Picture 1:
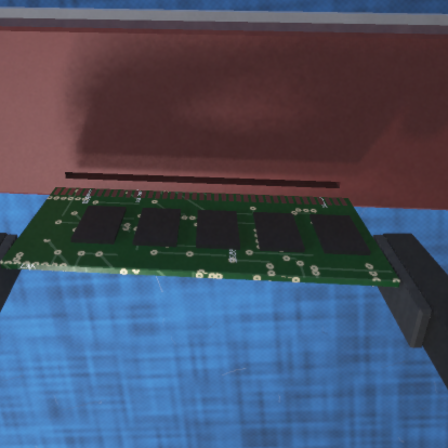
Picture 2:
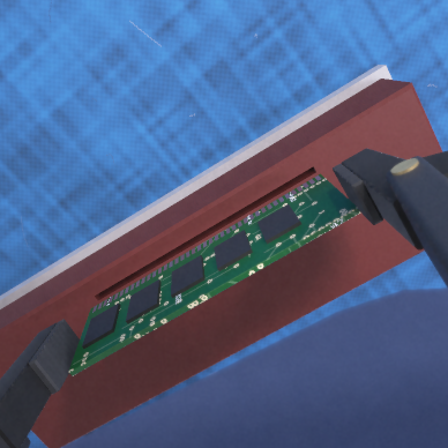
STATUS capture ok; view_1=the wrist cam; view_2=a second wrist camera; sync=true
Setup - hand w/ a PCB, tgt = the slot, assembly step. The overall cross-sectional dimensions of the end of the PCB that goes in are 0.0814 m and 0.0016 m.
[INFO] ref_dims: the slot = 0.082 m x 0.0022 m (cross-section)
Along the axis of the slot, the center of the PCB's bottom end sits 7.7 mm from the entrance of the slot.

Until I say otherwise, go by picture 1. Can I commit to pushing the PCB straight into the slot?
Yes. It's lined up and straight, so slide it straight in.
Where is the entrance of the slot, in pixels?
(200, 180)
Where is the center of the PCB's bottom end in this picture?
(199, 194)
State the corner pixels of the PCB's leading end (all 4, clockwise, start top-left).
(62, 186), (341, 197), (340, 202), (62, 192)
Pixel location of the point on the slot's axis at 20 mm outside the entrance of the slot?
(198, 221)
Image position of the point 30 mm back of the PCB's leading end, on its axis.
(195, 274)
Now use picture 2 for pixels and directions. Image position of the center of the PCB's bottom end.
(202, 245)
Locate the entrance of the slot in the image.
(201, 236)
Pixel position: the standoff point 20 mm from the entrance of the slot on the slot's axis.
(204, 264)
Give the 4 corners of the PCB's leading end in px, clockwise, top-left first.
(95, 305), (314, 176), (317, 181), (98, 309)
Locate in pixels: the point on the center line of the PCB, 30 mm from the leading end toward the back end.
(207, 296)
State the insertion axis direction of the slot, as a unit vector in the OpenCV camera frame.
[-0.04, -0.32, 0.95]
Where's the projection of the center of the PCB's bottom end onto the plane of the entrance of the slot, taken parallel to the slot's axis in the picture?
(201, 235)
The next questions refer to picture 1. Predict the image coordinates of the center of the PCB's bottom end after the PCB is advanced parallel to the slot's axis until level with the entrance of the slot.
(200, 180)
